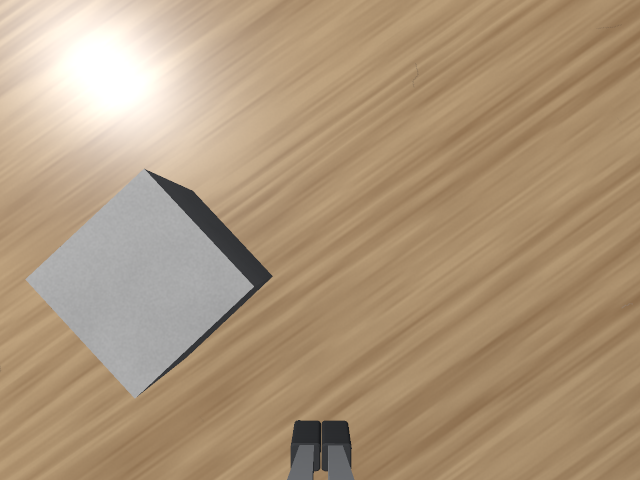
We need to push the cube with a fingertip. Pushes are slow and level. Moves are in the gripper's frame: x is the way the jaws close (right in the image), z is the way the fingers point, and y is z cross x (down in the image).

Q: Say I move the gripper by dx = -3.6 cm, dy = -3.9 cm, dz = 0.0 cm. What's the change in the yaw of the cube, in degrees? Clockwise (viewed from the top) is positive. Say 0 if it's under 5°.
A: 0

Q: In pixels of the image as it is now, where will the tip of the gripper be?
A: (210, 309)
